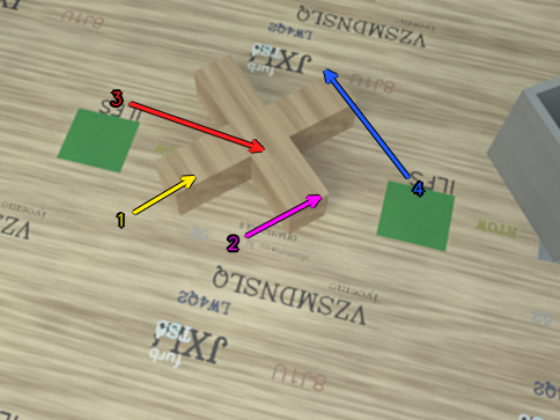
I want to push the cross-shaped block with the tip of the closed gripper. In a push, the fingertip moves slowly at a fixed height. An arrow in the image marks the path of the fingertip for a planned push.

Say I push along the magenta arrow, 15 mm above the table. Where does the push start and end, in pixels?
From (247, 235) to (318, 197)

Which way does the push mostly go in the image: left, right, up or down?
right

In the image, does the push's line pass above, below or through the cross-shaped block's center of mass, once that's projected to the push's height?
Below it

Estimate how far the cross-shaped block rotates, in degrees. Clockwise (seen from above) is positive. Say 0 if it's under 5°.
-25
